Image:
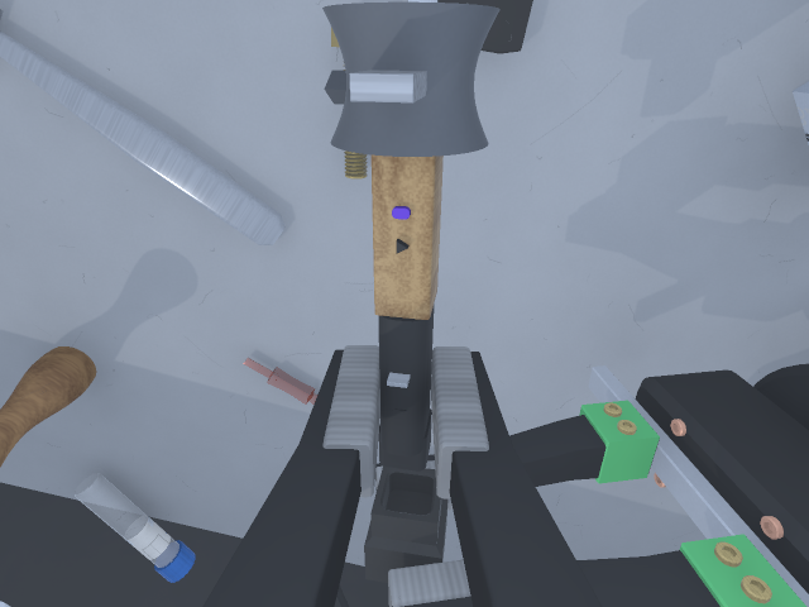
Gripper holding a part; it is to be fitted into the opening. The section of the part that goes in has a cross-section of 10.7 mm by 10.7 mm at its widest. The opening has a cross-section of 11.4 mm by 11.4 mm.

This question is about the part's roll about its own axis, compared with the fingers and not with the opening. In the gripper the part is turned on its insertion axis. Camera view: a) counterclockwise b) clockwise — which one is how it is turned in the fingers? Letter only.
b
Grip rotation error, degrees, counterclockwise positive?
-10°
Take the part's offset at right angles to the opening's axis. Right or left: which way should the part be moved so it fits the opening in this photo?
right
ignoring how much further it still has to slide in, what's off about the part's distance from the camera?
it's too far
